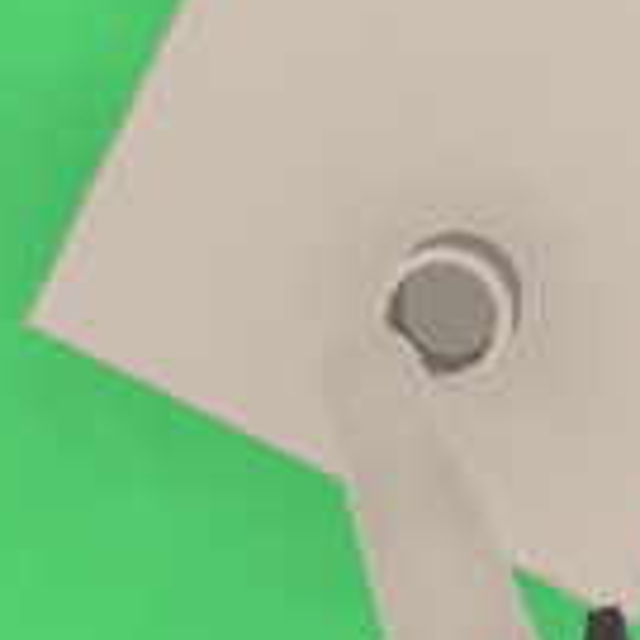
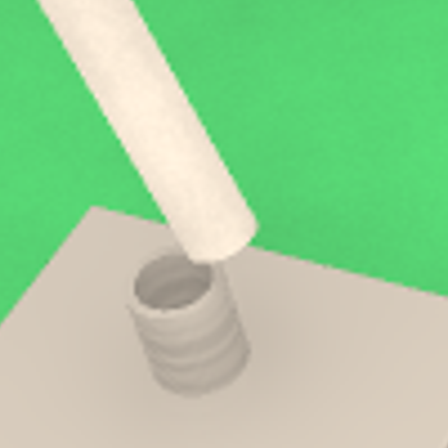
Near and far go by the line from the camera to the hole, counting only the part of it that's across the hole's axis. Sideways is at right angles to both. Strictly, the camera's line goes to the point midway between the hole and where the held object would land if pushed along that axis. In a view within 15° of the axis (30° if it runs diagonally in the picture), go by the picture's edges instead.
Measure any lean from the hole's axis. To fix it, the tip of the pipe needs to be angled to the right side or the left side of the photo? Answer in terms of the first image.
It needs to be angled to the right side.

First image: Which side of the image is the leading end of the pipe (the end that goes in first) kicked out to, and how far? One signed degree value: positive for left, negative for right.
14°

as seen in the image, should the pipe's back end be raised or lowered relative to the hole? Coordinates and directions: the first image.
it should be raised.

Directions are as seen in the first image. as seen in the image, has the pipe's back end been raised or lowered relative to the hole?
it's been lowered.

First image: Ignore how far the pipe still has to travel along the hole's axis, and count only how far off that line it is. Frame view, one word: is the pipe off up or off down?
down

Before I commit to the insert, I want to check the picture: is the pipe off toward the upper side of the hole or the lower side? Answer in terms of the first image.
It's off toward the lower side in the picture.

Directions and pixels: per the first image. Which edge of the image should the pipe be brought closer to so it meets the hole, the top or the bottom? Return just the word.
top

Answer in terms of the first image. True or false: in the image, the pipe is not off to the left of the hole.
False
